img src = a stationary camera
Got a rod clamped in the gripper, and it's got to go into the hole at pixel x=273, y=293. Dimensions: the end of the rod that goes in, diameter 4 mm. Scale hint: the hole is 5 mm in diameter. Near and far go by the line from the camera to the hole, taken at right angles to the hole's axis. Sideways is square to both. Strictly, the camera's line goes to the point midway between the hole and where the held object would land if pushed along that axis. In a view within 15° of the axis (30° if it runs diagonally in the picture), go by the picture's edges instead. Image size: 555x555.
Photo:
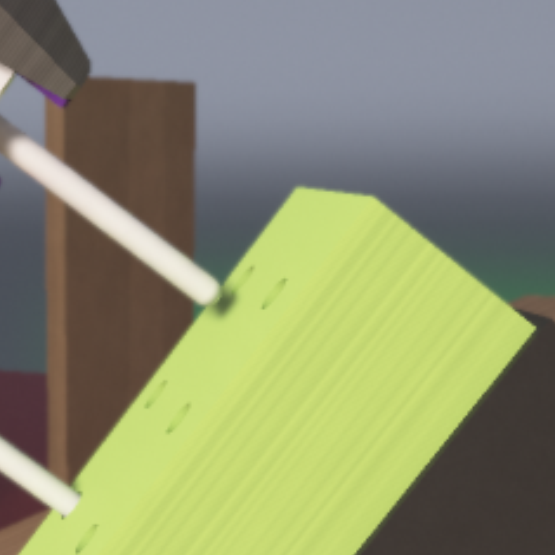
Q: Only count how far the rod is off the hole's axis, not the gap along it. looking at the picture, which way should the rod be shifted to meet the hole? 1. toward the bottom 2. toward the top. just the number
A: 2
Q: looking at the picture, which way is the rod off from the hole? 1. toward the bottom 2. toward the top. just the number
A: 1
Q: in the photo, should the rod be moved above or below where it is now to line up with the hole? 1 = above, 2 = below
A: 1
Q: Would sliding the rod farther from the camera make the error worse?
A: Yes
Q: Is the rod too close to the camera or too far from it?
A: Too far
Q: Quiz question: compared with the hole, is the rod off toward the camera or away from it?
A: Away from it
